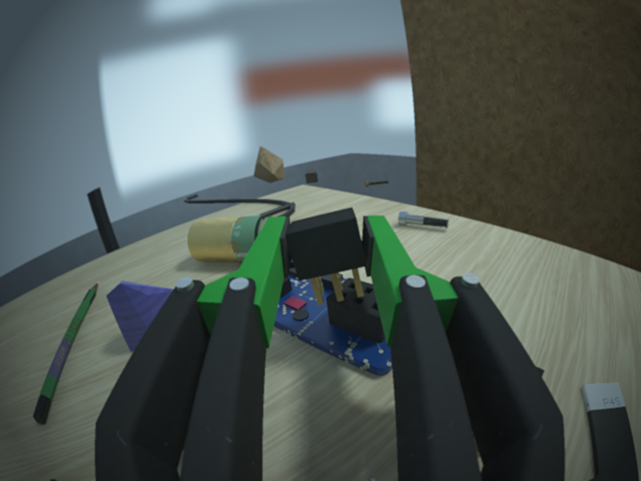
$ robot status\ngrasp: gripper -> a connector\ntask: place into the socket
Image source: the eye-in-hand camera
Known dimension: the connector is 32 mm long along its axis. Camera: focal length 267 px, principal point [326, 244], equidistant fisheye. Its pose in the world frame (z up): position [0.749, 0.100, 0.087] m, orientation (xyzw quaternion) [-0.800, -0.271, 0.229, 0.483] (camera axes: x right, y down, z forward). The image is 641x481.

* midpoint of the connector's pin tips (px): [340, 294]
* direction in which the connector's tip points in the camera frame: [0.24, 0.91, 0.33]
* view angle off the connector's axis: 59.9°
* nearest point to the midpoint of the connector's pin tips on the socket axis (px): [363, 289]
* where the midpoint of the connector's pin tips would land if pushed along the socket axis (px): [340, 299]
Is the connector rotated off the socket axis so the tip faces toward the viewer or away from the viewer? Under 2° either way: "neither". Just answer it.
toward
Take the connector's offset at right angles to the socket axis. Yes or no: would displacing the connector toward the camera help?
No
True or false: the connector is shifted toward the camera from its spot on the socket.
True
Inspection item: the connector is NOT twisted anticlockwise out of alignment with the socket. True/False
False
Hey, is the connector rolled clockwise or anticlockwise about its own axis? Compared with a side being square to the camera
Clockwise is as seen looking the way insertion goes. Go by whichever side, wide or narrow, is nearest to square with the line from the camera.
clockwise
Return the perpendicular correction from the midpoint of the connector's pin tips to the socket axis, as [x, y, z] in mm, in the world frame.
[6.0, 7.6, 0.0]
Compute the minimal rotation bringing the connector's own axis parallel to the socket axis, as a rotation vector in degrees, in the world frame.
[-1, 10, 0]
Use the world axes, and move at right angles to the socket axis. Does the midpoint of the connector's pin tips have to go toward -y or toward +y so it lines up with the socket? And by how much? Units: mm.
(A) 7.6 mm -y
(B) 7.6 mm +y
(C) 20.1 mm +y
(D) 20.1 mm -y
B
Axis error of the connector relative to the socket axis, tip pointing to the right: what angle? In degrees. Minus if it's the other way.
8.2
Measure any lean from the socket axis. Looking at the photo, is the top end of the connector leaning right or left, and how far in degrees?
Left, 8.2°
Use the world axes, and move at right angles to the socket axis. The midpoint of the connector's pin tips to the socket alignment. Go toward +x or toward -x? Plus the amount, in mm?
6.0 mm +x
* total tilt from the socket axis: 9.8°
